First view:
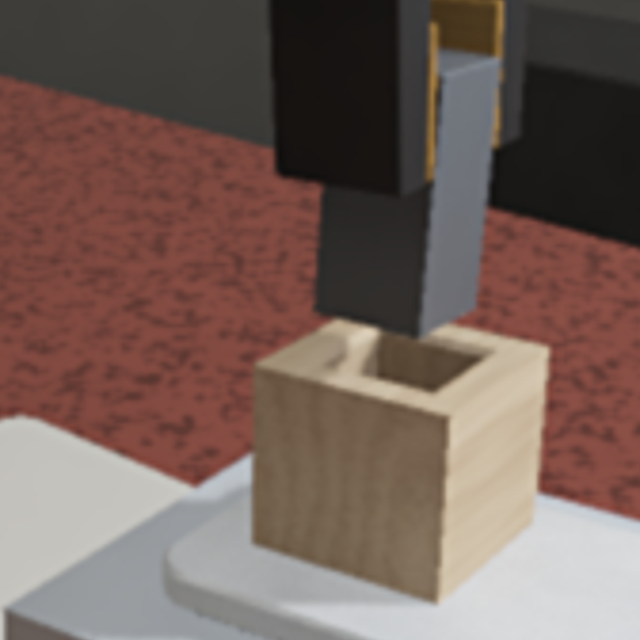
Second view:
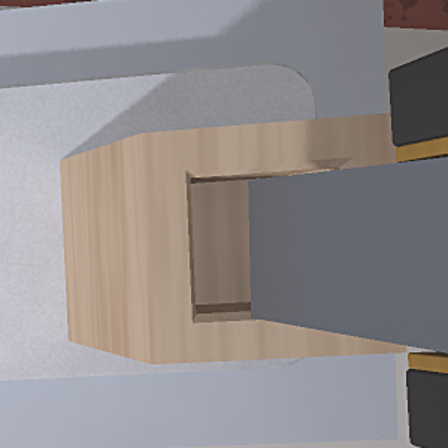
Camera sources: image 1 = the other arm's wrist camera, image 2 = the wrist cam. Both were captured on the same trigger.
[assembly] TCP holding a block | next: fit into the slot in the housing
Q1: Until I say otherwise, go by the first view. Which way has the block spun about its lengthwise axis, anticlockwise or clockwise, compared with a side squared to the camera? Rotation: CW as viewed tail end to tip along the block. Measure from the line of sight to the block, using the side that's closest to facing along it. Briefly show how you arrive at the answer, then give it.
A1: Across its tip, its midline runs from (345, 300) to (445, 325)
Square to the camera, that would run from (337, 307) to (451, 317)
So it's rolled about 27° clockwise
So: clockwise
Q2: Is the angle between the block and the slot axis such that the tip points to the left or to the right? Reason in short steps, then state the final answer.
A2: Tip at (394, 312)
20 mm back along its center line: (404, 202)
If it were straight, that would be at (400, 202)
The difference has a component of 3.8 px to the right
At about 5.9 px/mm, that's 3.8 / 5.9 = 0.6 mm
Its tail end leans asin(0.6 / 20) = 2° that way, so its tip points to the left
So: left
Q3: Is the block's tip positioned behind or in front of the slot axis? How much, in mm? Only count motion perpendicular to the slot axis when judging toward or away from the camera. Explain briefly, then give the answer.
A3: The first view: tip at (394, 312), slot at (403, 356)
The second view: tip at (323, 244), slot at (272, 241)
Let g be the gap along the axis, d the offset away from the first view's camera, and s the offset to the right in the first view
s ≈ -1.9 mm
In the first view it looks 7.5 mm out along the axis: 0.93 g + 0.36 d = 7.5
In the second view it looks 0.7 mm across the axis (down is positive): 0.87 d + 0.5 s = 0.7
Solving: g = 7.3 mm, d = 1.9 mm
So: behind, 1.9 mm
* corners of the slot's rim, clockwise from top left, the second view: (194, 177), (345, 166), (351, 306), (200, 314)
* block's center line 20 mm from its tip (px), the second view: (438, 246)
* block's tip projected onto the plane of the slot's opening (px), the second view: (290, 245)
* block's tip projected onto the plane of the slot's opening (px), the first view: (392, 351)
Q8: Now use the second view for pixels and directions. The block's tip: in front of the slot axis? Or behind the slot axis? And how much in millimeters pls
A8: behind, 2.6 mm
